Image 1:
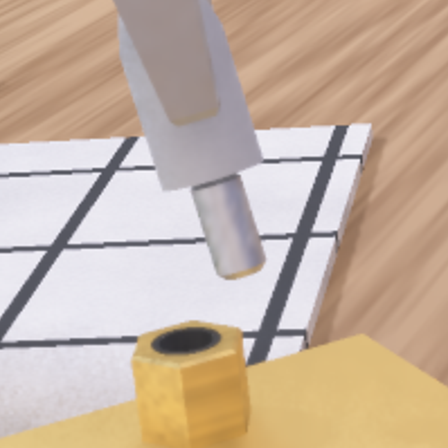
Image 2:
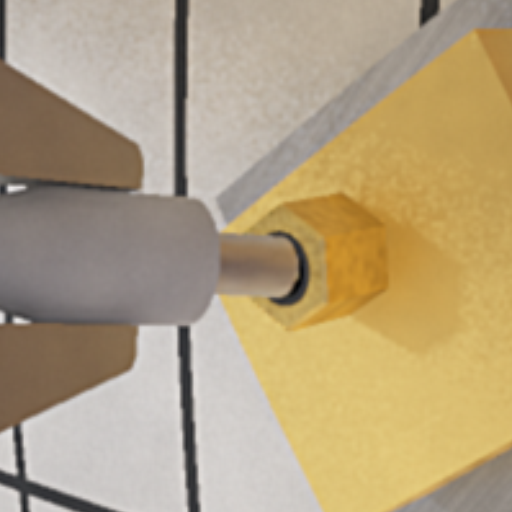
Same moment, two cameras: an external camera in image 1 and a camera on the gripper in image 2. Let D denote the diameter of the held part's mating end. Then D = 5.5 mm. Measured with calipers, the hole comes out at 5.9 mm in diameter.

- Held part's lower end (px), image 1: [244, 274]
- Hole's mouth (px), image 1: [186, 341]
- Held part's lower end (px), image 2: [286, 267]
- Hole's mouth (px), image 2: [281, 268]
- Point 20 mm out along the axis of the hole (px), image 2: [132, 304]
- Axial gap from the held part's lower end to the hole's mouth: 6.5 mm
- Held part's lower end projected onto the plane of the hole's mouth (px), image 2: [332, 256]
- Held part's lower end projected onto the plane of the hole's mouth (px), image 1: [250, 331]
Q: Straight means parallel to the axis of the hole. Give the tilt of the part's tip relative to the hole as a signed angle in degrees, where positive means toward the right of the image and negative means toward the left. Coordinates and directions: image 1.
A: +10°
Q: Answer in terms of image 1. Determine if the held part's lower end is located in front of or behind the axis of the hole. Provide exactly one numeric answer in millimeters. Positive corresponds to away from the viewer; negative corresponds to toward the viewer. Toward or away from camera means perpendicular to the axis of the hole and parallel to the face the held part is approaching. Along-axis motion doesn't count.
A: 0.5
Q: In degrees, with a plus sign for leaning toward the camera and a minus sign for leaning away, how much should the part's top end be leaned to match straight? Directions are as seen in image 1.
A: +12°
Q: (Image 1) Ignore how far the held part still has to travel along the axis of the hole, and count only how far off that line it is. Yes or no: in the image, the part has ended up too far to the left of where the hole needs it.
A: No
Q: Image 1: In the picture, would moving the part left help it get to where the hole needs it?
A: Yes
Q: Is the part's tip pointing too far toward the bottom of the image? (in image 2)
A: Yes
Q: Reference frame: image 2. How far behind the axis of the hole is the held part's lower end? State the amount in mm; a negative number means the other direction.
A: -6.9
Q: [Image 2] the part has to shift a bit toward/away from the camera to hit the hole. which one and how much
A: away, 6.9 mm
